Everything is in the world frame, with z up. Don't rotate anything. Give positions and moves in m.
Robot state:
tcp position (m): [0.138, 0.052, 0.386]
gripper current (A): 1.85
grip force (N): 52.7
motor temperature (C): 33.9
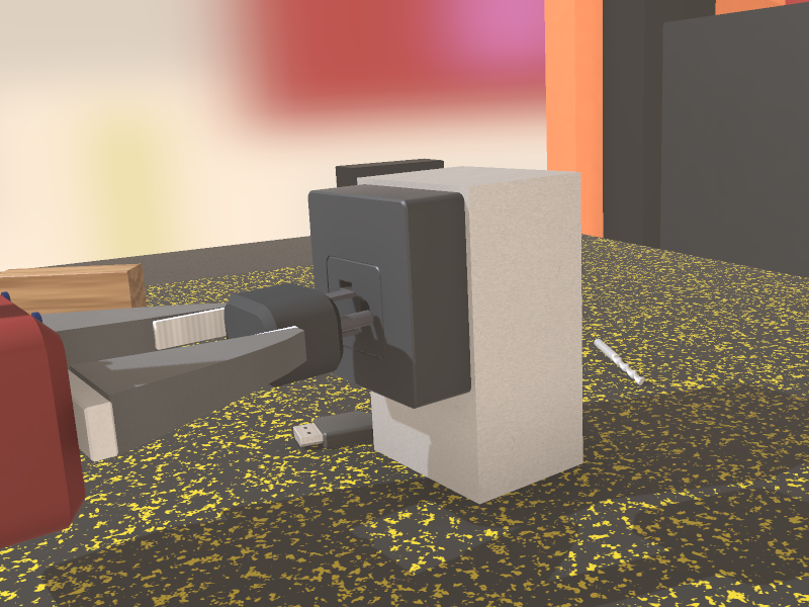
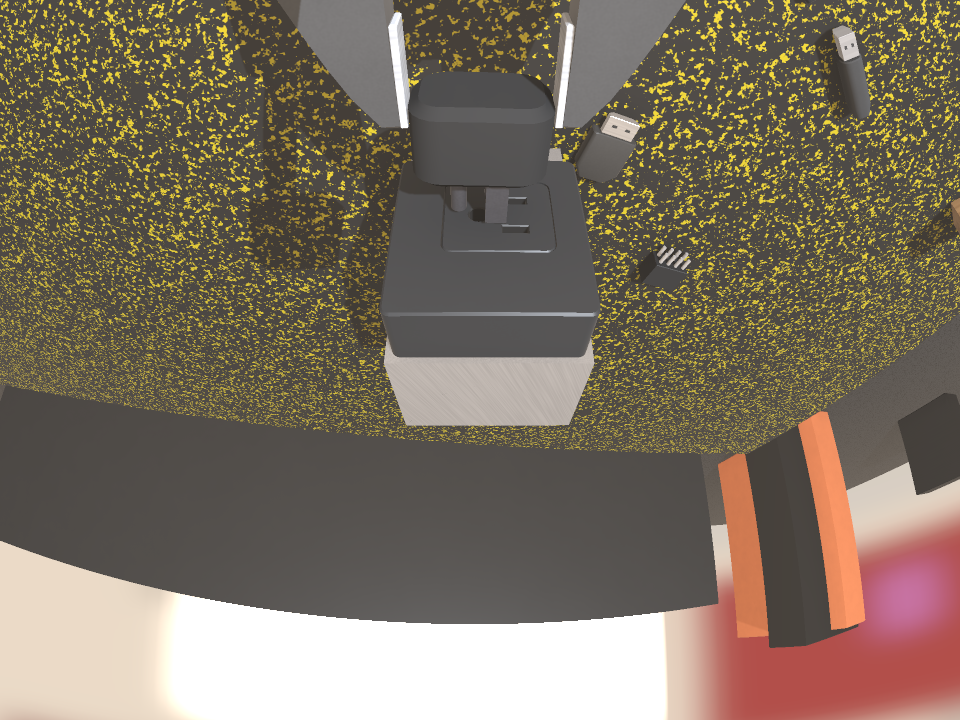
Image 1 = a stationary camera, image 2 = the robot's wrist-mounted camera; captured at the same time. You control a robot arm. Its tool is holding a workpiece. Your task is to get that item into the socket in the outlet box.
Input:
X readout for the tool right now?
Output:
0.138
